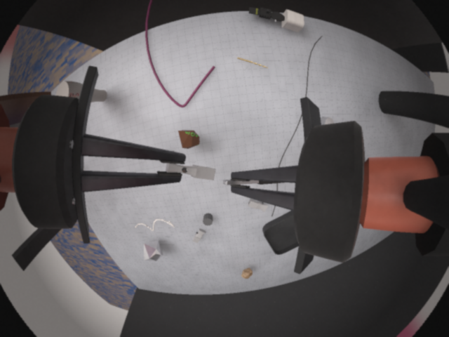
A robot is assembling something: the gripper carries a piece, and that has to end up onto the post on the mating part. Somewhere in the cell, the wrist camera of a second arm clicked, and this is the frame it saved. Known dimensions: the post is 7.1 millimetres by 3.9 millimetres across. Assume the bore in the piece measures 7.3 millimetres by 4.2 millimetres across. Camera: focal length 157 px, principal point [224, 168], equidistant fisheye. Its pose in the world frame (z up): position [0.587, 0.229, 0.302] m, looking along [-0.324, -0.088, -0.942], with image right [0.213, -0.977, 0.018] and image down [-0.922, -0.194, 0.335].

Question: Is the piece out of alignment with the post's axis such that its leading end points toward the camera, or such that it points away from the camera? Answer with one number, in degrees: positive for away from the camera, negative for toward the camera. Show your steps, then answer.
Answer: If it were straight, the piece would be seen about 63° from end-on
It's seen about 67° from end-on
Its tail end leans 67 - 63 = 4° away from the camera, so its leading end points toward the camera
Final answer: -4
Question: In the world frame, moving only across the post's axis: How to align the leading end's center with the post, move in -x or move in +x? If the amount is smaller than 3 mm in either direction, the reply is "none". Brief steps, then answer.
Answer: Move down in the image ≈ 8.7 mm, along [-0.89, -0.21, 0.39]
Move away from the camera ≈ 2.2 mm, along [-0.45, 0.42, -0.79]
x: 8.7 × -0.89 + 2.2 × -0.45 = -8.7 mm
Final answer: -x
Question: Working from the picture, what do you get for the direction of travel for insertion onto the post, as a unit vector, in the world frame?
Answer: [0.00, -0.88, -0.47]
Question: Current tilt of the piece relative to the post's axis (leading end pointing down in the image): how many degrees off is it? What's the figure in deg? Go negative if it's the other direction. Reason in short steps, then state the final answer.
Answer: Leading end at [211, 173]
30 mm back along its center line: [180, 168]
If it were straight, that would be at [180, 173]
The difference has a component of 5.0 px up in the image
At about 1.17 px/mm, that's 5.0 / 1.17 = 4.3 mm
Its tail end leans asin(4.3 / 30) = 8° that way, so its leading end points down in the image
Final answer: 8
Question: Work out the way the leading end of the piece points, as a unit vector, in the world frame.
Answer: [-0.10, -0.92, -0.37]
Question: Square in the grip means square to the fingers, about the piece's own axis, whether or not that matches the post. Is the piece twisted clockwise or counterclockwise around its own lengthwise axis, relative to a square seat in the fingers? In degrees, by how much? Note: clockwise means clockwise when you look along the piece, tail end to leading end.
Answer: Hard to tell from this view: probably between 13° clockwise and 19° counterclockwise. A closer look or another angle would help.
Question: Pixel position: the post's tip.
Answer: [224, 182]
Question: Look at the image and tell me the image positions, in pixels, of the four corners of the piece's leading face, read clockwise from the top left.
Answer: [210, 167], [215, 168], [213, 180], [208, 178]
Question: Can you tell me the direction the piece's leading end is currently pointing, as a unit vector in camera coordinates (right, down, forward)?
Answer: [0.87, 0.15, 0.46]
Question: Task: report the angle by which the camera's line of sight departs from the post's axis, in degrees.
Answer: 59°
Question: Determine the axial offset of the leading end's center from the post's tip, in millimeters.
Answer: 14.7 mm
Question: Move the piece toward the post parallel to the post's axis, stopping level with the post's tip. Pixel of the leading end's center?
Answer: [225, 173]
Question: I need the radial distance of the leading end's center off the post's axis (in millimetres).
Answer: 9.0 mm
